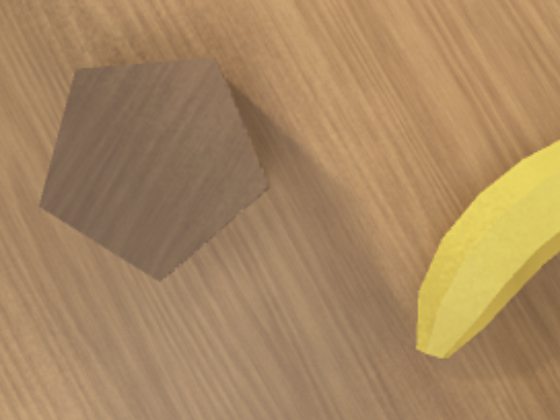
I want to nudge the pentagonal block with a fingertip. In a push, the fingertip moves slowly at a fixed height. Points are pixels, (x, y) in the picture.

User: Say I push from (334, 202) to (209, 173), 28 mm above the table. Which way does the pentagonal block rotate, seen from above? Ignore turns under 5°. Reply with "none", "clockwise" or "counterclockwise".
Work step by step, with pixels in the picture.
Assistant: In the picture, it goes mostly left.
The center of mass is at (161, 161).
The push's line passes through the center of mass.
Pushing left, through the center of mass, slides it with almost no turn.
Answer: none
